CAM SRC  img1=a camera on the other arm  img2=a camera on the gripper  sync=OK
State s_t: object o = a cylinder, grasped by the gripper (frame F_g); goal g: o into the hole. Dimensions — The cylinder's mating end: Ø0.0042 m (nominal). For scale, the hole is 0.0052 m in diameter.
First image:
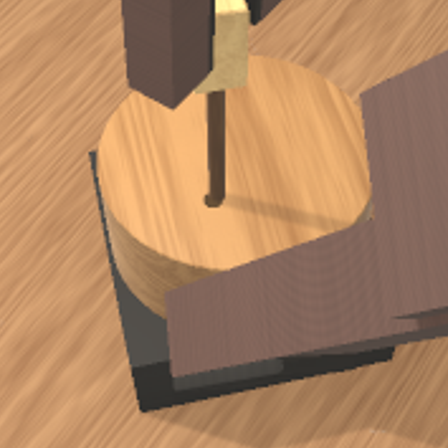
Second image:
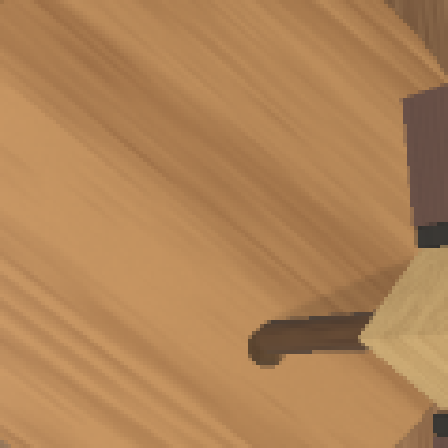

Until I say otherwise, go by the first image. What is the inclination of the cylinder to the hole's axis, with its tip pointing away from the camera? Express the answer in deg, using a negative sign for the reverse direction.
0

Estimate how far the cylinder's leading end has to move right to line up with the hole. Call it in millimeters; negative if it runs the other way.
-1.0

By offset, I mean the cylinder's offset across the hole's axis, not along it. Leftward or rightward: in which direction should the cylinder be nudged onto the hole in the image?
Leftward

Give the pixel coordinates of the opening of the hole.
[213, 199]

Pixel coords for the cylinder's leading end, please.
[217, 195]

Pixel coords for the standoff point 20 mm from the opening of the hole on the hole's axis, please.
[211, 149]

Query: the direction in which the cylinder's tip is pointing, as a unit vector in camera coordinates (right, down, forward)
[-0.03, 0.45, 0.89]

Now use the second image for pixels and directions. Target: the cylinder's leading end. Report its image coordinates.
[272, 337]

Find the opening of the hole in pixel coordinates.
[267, 347]

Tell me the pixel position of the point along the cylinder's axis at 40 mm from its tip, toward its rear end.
[410, 328]

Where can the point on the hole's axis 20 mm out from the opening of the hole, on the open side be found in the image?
[326, 344]

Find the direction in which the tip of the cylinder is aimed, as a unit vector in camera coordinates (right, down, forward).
[-0.52, 0.09, 0.85]

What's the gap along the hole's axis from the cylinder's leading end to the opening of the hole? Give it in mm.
1.1 mm

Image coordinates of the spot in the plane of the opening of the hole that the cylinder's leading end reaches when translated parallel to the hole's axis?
[270, 337]

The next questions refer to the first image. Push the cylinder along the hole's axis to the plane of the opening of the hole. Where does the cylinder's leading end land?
[217, 197]
